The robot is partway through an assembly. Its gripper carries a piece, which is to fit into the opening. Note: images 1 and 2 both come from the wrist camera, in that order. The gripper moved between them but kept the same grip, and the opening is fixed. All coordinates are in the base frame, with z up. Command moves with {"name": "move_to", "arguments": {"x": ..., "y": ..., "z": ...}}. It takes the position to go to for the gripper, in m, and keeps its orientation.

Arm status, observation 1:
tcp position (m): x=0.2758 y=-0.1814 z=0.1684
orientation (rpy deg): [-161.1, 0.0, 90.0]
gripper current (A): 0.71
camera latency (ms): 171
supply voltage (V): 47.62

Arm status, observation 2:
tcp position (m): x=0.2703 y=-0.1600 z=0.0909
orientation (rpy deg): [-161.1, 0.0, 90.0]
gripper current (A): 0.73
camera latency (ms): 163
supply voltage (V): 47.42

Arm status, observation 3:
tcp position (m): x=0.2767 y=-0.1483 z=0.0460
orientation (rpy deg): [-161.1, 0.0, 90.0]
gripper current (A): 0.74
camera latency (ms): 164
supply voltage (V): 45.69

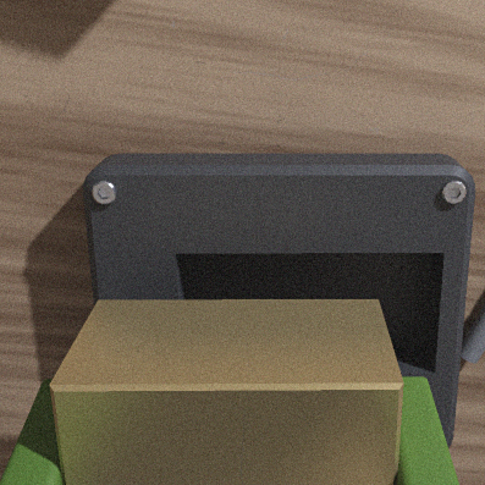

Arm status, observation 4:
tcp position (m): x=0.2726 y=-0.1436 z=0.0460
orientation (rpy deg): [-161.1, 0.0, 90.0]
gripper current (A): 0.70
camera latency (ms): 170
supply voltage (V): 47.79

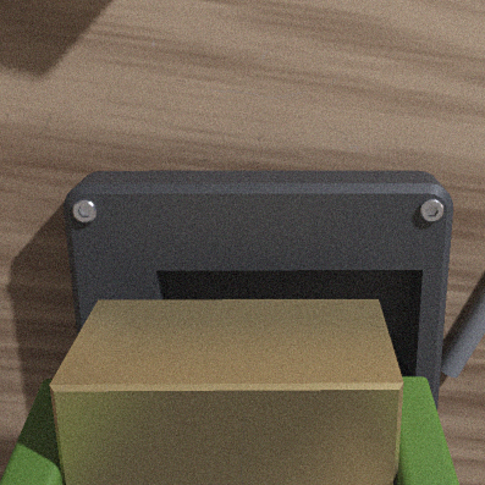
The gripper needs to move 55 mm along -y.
{"name": "move_to", "arguments": {"x": 0.2726, "y": -0.1986, "z": 0.0460}}

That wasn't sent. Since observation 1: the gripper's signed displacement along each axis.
x=-0.0032 y=0.0378 z=-0.1224
